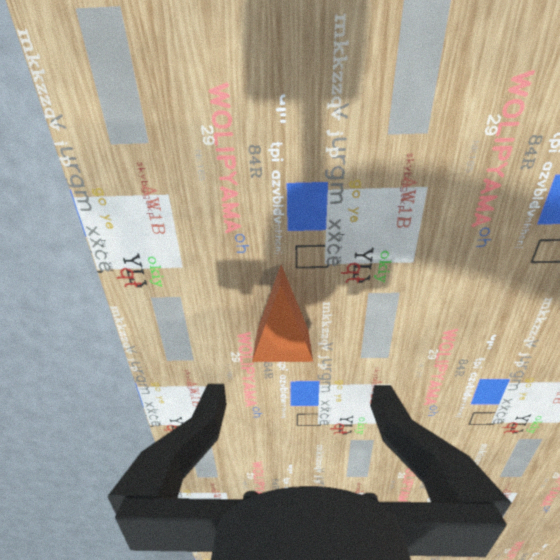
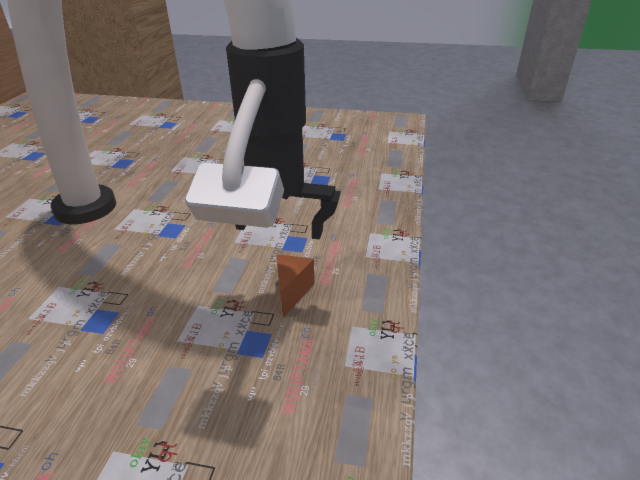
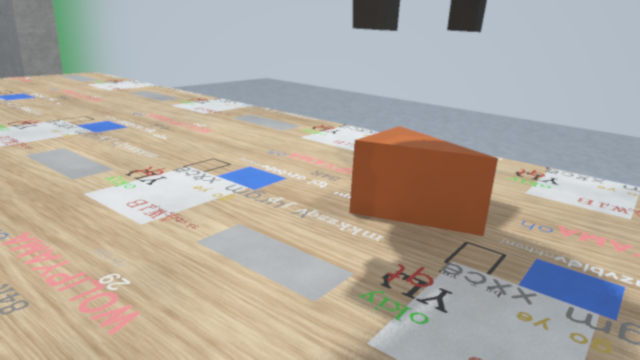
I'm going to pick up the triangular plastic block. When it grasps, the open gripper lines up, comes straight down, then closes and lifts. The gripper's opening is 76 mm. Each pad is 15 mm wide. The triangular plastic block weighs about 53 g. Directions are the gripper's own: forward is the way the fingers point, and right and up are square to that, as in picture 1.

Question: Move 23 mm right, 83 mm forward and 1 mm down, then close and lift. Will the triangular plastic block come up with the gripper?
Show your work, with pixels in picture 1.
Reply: Open fingertips: [275, 313] and [368, 314]
Their height above the table: 11 mm
Way in: a finger hits the triangular plastic block at [262, 343].
Answer: No

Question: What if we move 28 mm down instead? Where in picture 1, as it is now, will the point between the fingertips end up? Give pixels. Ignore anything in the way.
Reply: [297, 431]

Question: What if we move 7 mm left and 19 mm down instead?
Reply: [284, 420]

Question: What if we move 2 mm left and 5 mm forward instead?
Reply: [294, 387]

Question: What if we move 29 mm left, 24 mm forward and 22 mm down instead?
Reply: [251, 389]

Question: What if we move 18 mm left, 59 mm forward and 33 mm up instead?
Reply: [269, 289]

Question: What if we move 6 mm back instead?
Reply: [299, 405]

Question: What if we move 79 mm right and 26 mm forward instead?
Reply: [425, 361]

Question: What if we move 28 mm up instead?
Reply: [299, 351]
